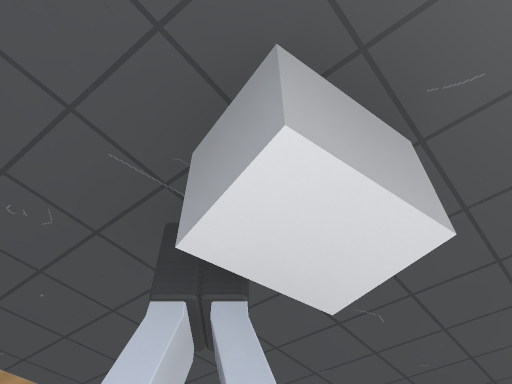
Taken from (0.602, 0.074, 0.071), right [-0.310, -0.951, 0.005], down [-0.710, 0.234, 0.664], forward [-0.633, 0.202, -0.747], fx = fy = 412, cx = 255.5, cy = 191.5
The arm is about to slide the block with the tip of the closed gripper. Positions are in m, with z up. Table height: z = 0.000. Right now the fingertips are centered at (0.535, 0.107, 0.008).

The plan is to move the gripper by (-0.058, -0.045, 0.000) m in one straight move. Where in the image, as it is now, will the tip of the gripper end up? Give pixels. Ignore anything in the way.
(422, 340)

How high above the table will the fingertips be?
0.008 m

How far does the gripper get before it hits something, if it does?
All the way
